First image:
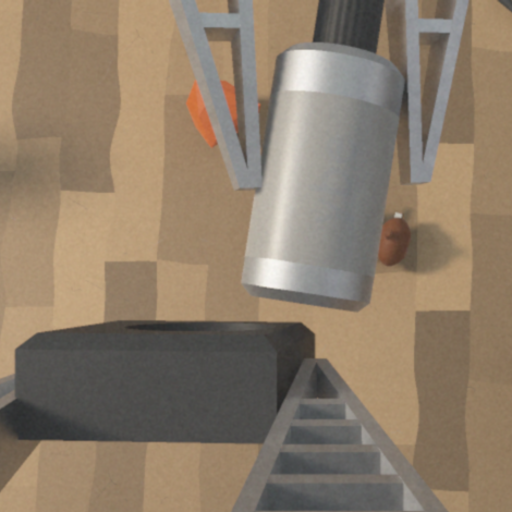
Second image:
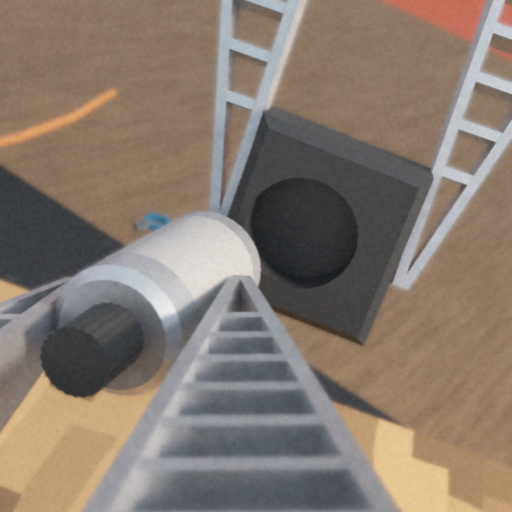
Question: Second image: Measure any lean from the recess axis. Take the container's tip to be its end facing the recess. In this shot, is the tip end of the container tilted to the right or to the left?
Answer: It's tilted to the right.
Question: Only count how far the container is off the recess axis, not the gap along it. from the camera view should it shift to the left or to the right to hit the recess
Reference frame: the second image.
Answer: to the right
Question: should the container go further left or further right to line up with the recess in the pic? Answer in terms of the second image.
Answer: further right
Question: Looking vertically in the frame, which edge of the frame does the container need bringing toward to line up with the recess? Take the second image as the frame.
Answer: The top edge
